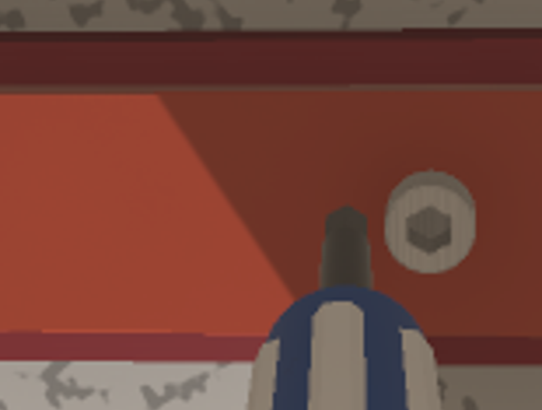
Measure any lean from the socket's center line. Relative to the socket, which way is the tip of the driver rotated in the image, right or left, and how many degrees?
Left, 4 degrees
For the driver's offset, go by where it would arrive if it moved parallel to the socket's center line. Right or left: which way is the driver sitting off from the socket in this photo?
left
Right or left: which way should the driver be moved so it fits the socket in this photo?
right
